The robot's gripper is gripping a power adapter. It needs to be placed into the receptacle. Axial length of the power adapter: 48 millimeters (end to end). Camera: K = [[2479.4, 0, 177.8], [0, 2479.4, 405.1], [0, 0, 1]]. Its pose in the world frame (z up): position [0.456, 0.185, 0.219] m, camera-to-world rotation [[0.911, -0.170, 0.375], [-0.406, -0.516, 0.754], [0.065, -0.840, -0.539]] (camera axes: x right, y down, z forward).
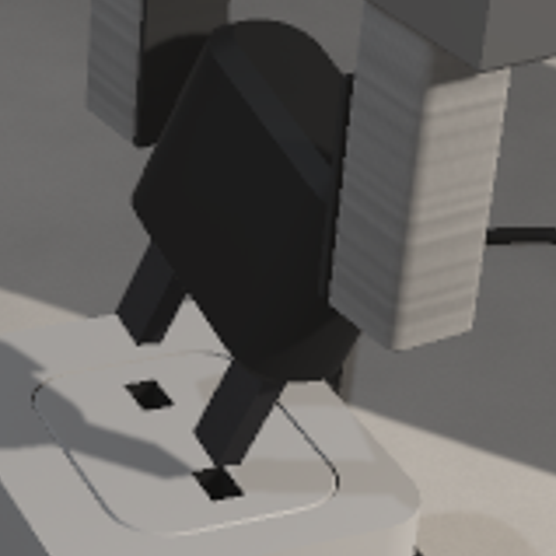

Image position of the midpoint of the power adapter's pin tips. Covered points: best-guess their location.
(175, 389)
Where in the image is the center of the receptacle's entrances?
(182, 438)
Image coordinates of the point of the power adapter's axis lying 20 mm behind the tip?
(235, 277)
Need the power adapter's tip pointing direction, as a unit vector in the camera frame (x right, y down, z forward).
[-0.38, 0.70, 0.61]
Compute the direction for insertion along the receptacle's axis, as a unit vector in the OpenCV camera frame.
[-0.06, 0.84, 0.54]
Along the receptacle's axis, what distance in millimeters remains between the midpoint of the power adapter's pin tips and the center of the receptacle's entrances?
7 mm
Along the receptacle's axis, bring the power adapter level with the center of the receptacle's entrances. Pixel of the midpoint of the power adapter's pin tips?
(171, 435)
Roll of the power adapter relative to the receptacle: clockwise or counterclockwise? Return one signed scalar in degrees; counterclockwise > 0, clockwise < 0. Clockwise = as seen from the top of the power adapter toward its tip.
8
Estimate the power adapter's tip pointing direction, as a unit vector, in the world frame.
[-0.24, 0.25, -0.94]
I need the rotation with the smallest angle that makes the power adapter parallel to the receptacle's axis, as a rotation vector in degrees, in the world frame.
[-15, -14, 0]
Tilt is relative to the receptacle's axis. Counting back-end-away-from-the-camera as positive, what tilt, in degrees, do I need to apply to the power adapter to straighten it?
7 degrees
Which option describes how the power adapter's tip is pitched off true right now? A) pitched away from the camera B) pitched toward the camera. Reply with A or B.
A
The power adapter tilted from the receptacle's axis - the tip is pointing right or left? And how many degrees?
19° left
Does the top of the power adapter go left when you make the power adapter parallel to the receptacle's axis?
Yes
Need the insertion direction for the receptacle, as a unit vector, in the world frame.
[0.00, 0.00, -1.00]
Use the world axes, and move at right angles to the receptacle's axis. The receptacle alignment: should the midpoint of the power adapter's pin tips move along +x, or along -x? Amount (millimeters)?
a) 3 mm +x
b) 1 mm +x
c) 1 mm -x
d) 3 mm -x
b
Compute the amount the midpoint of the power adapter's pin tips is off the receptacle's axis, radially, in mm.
2
